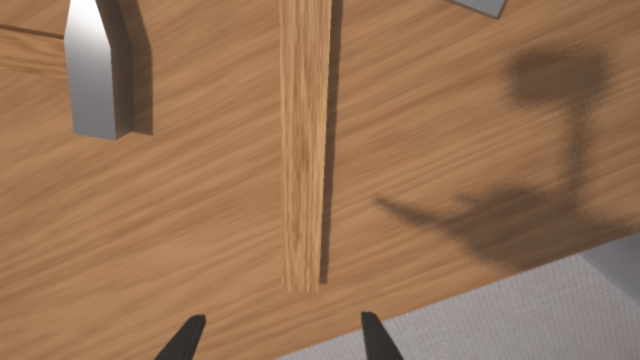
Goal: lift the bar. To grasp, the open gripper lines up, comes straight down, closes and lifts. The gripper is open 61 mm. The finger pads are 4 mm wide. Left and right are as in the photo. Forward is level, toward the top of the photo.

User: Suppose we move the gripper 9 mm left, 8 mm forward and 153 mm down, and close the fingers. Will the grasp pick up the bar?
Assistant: No

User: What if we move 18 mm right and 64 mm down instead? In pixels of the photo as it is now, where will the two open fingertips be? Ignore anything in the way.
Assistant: (271, 230) and (380, 228)

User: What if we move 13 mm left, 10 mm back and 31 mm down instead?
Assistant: (200, 285) and (325, 283)
